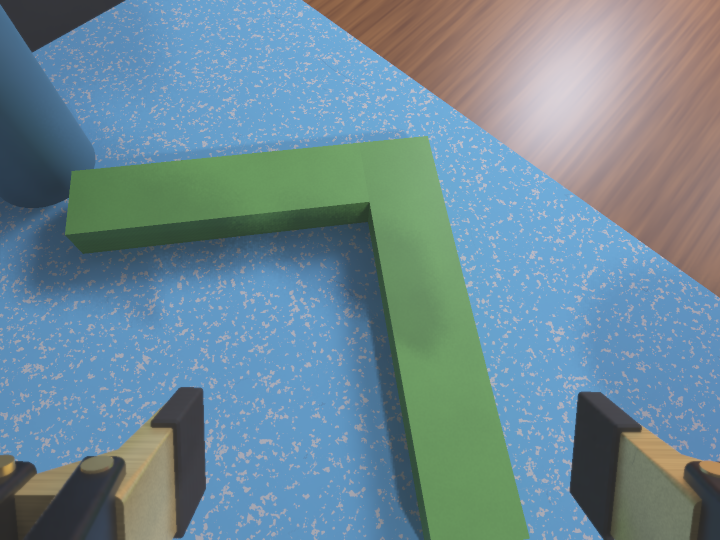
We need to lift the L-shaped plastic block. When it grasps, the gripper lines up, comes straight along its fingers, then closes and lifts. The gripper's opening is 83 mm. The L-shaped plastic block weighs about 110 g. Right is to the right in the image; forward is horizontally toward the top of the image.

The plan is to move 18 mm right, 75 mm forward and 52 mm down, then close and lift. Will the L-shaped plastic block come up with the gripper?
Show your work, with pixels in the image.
Open fingertips: [311, 252] and [531, 256]
Their height above the table: 18 mm
Way in: clear.
The fingers overlap it by 4 mm from their tips.
Width at the pads: 30 mm
Once gripped, the pads press on it about 10° from head-on.
Weight: about 110 g
Center of mass: [334, 261]
The pads can hold that.
Answer: Yes.
